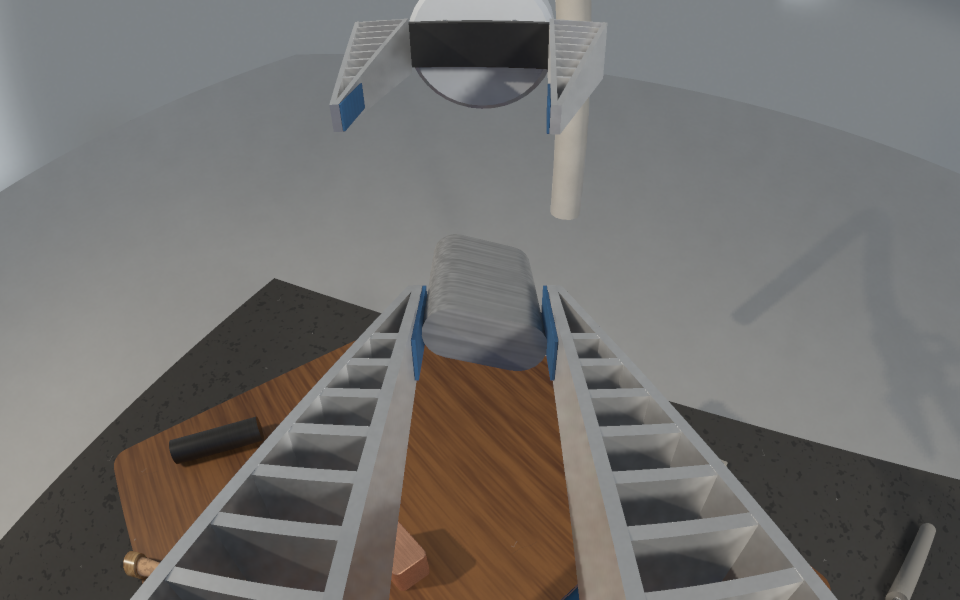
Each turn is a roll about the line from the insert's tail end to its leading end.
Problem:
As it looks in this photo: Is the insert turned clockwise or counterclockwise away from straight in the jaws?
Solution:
Clockwise
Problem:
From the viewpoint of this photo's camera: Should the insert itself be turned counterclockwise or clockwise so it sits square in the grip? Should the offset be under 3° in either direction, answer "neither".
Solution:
Counterclockwise
